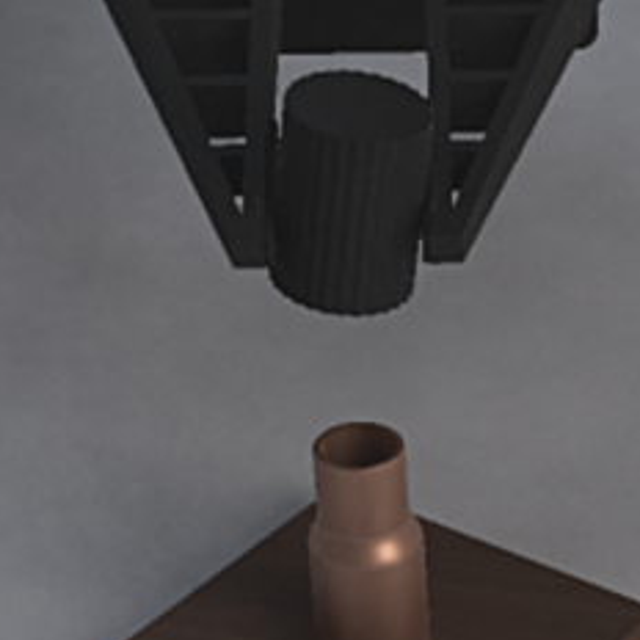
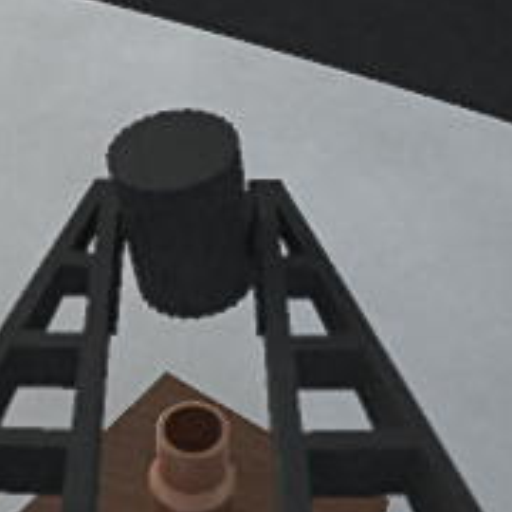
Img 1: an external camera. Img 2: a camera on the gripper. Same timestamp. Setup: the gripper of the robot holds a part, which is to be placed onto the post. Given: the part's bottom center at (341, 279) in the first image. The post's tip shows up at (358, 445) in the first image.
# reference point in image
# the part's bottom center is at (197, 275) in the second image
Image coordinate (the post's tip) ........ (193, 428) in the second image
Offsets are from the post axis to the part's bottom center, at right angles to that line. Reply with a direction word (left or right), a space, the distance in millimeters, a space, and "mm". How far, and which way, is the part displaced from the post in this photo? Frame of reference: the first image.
left 0.6 mm
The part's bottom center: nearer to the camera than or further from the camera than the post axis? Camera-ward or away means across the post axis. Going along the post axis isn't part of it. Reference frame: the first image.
nearer
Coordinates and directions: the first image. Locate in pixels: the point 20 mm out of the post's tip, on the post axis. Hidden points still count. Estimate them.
(349, 331)
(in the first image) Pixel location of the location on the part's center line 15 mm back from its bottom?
(350, 186)
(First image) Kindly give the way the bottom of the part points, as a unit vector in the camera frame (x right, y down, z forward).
[-0.19, 0.76, 0.62]
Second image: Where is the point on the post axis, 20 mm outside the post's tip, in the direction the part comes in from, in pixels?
(194, 361)
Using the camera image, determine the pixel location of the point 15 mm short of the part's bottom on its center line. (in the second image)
(184, 209)
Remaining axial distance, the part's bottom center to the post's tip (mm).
33.4 mm
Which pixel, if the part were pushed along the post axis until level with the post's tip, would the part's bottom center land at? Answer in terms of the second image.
(194, 396)
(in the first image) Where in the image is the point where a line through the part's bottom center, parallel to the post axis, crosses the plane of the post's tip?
(356, 474)
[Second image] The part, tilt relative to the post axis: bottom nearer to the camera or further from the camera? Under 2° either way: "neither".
neither
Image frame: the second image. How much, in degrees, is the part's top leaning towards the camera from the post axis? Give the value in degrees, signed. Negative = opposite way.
0
